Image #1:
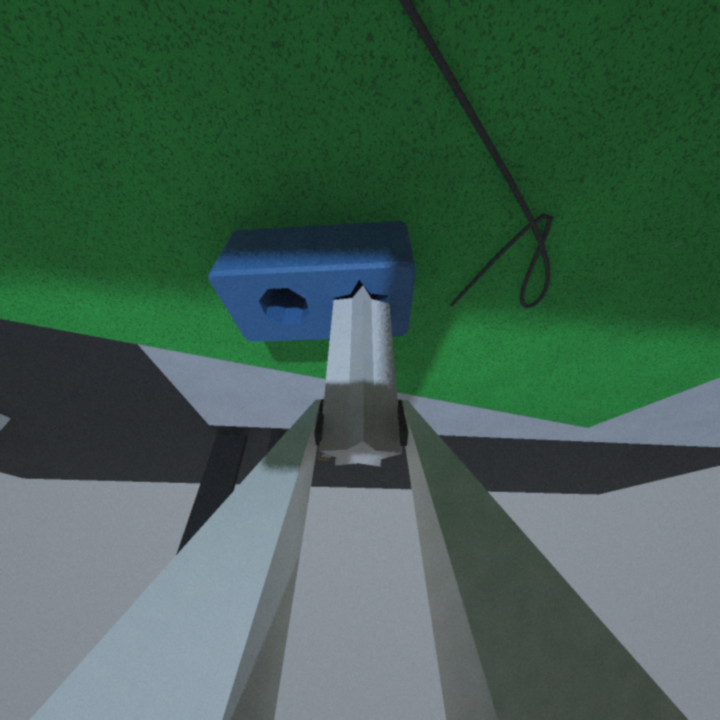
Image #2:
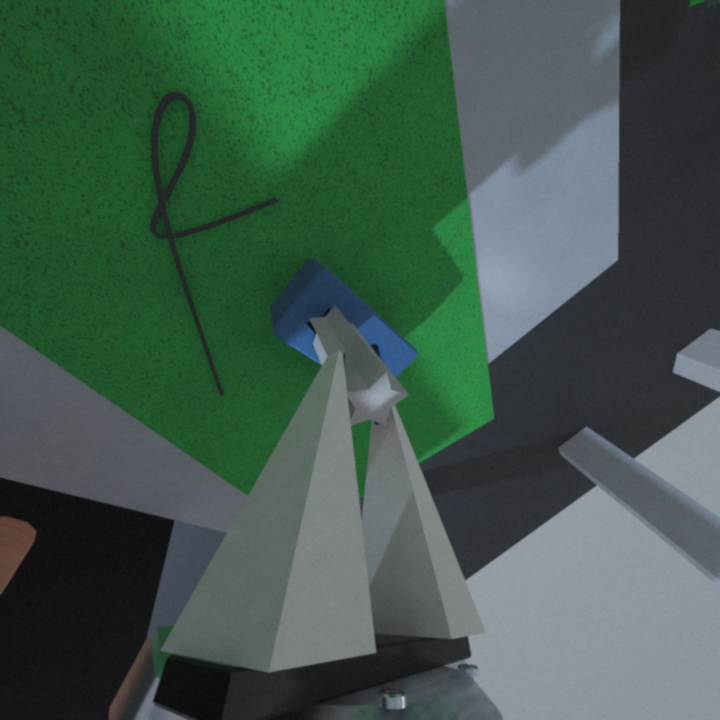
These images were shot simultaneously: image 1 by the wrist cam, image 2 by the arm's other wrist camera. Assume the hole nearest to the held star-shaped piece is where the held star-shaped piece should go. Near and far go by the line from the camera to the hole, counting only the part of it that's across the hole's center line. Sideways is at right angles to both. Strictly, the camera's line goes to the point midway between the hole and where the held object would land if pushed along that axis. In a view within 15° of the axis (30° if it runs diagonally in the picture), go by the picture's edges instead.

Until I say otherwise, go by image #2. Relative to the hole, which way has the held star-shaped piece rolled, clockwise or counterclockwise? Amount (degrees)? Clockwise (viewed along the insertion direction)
7° clockwise
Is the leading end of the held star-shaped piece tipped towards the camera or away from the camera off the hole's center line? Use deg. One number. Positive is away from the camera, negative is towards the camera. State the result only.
0
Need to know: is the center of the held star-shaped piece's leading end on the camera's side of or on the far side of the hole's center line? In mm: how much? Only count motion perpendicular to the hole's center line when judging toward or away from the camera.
1 mm to the camera's side
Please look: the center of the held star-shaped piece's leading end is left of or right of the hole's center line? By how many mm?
2 mm right
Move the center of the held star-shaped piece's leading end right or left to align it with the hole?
Left
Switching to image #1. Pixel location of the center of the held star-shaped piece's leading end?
x=361, y=308
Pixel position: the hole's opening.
x=361, y=304
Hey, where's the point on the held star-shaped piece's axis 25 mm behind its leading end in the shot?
x=360, y=342
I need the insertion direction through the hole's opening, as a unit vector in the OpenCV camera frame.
[0.01, -0.80, 0.60]
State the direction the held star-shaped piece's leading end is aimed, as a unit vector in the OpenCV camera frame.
[0.01, -0.80, 0.60]
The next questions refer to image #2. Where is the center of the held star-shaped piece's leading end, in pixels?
x=330, y=327
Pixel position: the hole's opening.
x=327, y=329
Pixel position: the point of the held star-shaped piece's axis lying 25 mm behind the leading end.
x=340, y=344
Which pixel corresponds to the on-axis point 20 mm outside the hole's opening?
x=334, y=342
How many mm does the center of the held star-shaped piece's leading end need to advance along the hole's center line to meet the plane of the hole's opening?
1 mm
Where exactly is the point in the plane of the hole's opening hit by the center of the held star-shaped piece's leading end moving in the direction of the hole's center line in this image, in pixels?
x=329, y=327
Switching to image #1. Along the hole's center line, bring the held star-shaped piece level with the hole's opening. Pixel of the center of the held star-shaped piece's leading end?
x=361, y=307
